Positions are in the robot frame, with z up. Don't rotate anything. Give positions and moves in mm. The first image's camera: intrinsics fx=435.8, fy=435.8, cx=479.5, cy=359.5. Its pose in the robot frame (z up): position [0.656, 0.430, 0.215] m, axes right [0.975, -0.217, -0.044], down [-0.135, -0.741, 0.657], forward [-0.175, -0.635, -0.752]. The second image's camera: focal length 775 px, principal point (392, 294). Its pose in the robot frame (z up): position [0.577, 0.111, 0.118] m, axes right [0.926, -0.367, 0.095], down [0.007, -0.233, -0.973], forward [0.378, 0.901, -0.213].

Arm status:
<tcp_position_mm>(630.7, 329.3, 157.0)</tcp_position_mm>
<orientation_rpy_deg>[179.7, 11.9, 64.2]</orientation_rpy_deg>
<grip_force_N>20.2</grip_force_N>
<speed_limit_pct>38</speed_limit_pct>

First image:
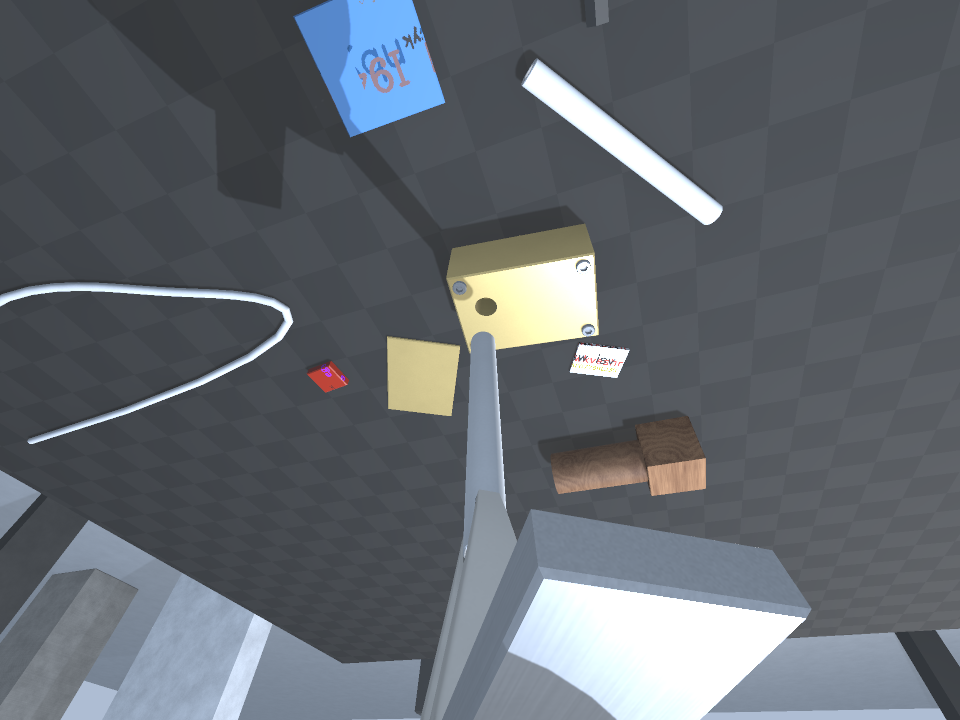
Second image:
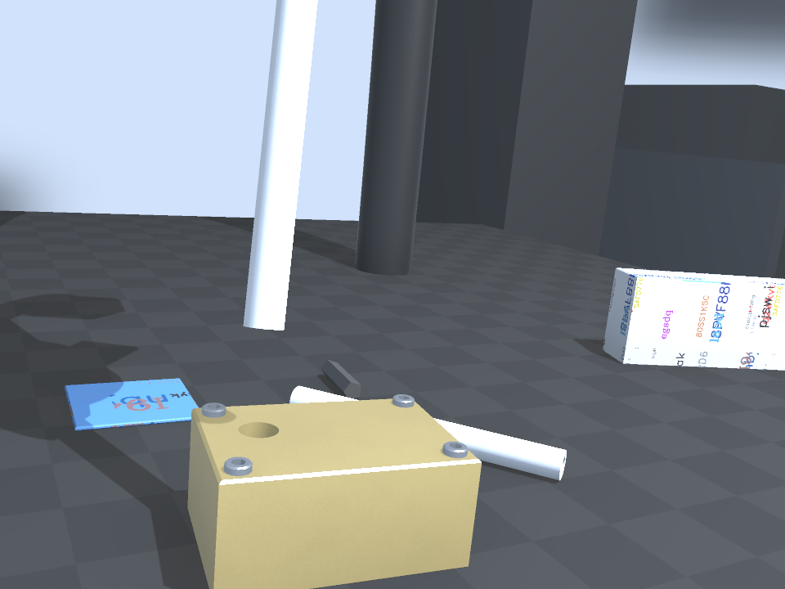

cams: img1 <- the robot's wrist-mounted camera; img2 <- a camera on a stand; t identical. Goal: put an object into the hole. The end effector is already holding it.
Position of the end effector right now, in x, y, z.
(630.7, 329.3, 157.0)
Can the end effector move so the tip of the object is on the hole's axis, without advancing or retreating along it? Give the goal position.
(630.9, 328.7, 157.0)
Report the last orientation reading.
[179.7, 11.9, 64.2]
